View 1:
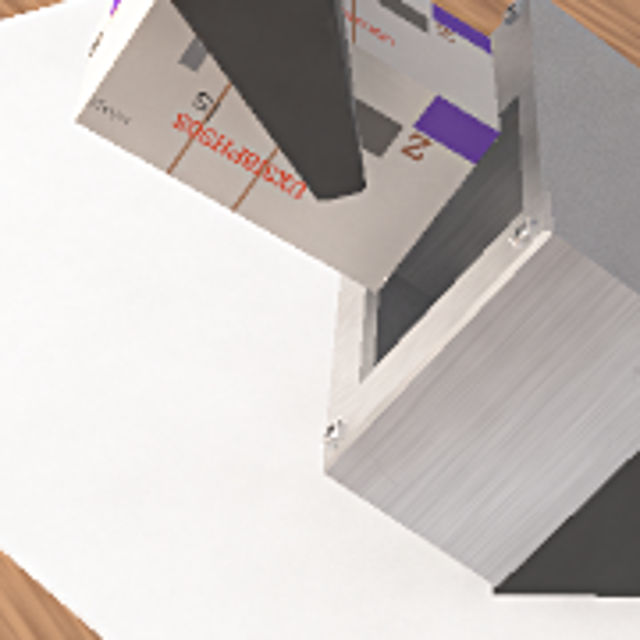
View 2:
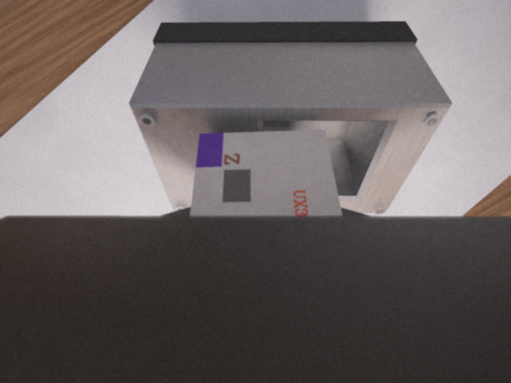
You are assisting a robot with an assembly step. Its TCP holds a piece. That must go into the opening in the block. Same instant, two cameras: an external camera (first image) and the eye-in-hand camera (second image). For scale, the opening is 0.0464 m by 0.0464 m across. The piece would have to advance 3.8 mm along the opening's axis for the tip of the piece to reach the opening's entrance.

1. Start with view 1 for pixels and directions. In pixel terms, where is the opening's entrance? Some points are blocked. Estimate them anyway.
(440, 236)
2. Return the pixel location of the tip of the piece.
(434, 163)
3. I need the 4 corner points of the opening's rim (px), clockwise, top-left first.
(512, 105), (516, 211), (365, 373), (373, 257)
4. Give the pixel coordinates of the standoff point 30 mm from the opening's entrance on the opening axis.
(321, 151)
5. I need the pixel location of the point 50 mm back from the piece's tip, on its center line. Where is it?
(230, 42)
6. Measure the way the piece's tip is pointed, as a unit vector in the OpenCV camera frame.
[0.82, 0.47, 0.31]
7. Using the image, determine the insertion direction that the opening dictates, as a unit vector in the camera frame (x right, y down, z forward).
[0.78, 0.54, 0.31]
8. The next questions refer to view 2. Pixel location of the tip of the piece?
(262, 169)
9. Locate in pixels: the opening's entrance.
(317, 167)
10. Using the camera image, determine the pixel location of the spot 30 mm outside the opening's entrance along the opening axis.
(325, 227)
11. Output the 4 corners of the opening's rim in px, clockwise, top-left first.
(263, 124), (390, 124), (357, 199), (262, 198)
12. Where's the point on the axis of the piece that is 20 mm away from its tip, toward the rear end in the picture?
(264, 211)
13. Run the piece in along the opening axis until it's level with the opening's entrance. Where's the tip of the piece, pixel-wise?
(262, 162)
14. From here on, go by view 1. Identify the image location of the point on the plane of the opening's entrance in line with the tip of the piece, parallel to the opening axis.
(448, 173)
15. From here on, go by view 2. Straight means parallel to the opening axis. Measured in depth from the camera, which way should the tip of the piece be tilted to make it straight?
Away from the camera
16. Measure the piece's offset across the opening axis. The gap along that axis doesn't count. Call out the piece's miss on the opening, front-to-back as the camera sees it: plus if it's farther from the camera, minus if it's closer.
-5.5 mm
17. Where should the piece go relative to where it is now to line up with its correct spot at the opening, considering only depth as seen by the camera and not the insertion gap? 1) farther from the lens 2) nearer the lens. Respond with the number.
1
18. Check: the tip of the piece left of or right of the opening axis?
left
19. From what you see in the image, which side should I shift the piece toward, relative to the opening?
The right
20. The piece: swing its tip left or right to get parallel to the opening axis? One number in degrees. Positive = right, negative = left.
1
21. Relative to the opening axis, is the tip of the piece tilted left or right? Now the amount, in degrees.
left, 1 degree
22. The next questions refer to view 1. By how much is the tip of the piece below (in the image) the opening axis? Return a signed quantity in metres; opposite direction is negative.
-0.0114
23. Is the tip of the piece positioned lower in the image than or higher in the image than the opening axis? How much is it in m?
higher, 0.0114 m
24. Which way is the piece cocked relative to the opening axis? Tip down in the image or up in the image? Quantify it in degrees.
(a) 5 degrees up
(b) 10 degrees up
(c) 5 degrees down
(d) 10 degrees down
a
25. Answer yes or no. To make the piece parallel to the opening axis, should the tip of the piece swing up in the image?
no
